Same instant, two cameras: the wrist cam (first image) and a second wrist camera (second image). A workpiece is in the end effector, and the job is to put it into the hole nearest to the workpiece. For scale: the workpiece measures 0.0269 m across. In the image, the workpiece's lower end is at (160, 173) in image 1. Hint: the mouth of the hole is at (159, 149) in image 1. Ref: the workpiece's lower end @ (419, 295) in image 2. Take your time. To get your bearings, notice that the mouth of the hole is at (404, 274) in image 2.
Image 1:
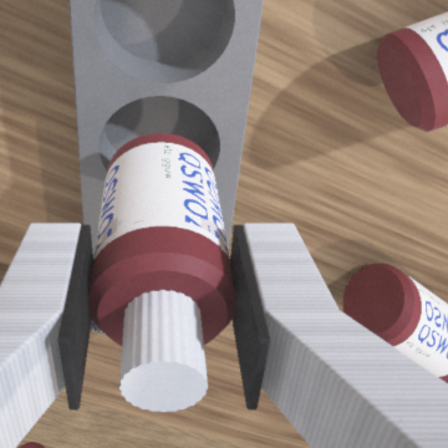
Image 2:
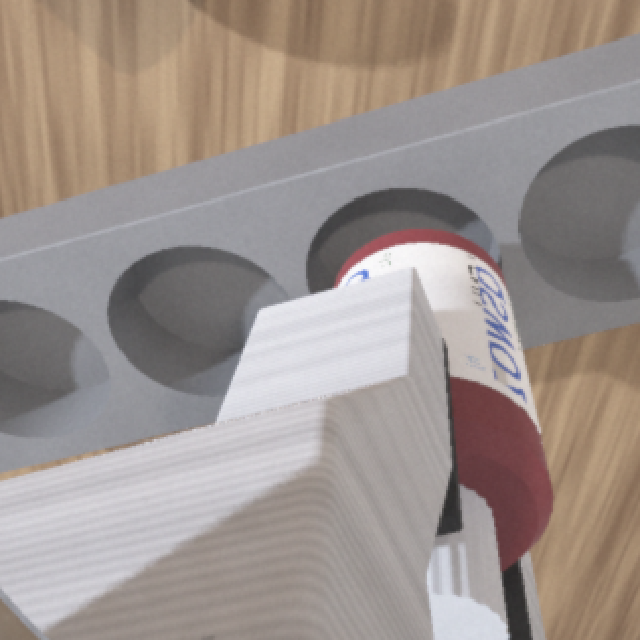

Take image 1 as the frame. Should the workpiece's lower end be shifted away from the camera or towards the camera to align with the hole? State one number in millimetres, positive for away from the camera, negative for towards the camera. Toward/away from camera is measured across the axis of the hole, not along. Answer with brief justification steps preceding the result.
Image 1: leading end at (160, 173), hole at (159, 149)
Image 2: leading end at (419, 295), hole at (404, 274)
Let g be the gap along the axis, d the offset away from image 1's camera, and s the offset to the right in image 1
s ≈ 0.0 mm
In image 1 it looks 6.0 mm out along the axis: 0.57 g + 0.82 d = 6.0
In image 2 it looks 3.3 mm out along the axis: 0.58 g - 0.27 d - 0.77 s = 3.3
Solving: g = 6.9 mm, d = 2.5 mm
Answer: -2.5
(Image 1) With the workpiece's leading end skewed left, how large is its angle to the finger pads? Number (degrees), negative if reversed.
0
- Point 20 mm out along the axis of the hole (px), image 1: (160, 200)
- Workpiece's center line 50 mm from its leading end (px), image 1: (163, 373)
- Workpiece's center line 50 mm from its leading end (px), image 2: (434, 616)
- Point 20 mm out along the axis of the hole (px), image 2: (405, 357)
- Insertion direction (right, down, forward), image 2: [0.00, -0.46, 0.89]
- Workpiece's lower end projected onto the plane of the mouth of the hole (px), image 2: (418, 270)
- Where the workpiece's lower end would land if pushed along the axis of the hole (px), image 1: (159, 157)
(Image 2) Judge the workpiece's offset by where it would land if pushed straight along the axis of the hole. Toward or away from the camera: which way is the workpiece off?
Toward the camera
